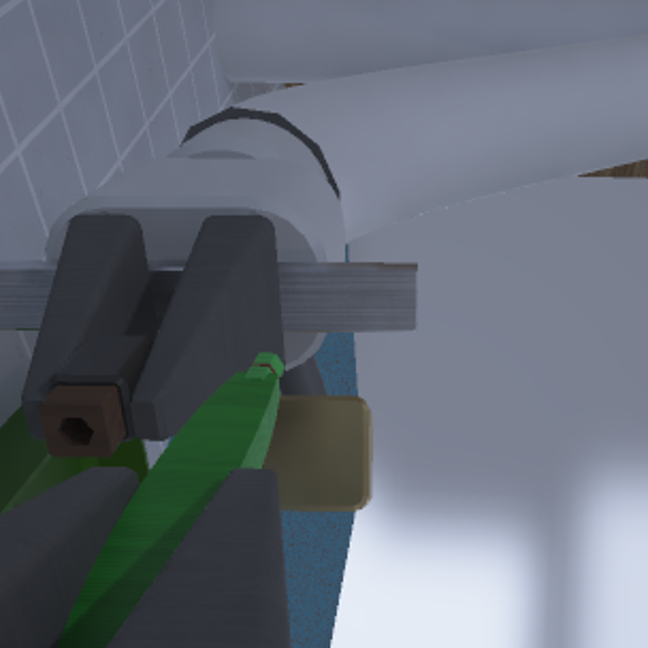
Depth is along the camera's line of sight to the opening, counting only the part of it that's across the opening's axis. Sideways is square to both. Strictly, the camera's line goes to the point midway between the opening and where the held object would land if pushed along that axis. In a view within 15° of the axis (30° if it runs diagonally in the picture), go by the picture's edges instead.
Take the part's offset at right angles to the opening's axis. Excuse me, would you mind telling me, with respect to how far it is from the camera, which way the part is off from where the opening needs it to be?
Too near the camera
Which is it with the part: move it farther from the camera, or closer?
Move it farther from the camera, 28 mm.
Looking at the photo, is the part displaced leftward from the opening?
No
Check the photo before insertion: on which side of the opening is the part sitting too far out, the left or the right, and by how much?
The right, 20 mm
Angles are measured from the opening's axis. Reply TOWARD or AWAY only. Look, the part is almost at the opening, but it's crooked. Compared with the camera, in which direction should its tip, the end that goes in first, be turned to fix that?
AWAY
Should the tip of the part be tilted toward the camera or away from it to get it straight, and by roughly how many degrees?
Away from the camera, 3°
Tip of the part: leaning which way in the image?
Right
